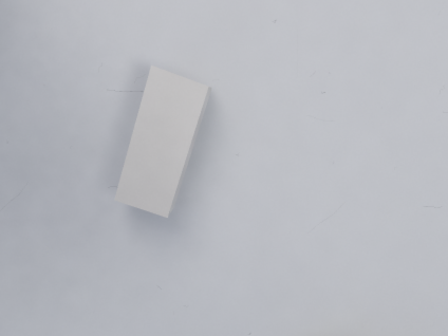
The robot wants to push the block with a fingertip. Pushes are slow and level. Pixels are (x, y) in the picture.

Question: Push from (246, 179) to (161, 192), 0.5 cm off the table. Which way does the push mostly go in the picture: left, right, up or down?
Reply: left

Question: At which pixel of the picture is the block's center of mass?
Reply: (163, 143)

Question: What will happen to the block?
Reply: It slides, and turns clockwise by about 25° (seen from above).
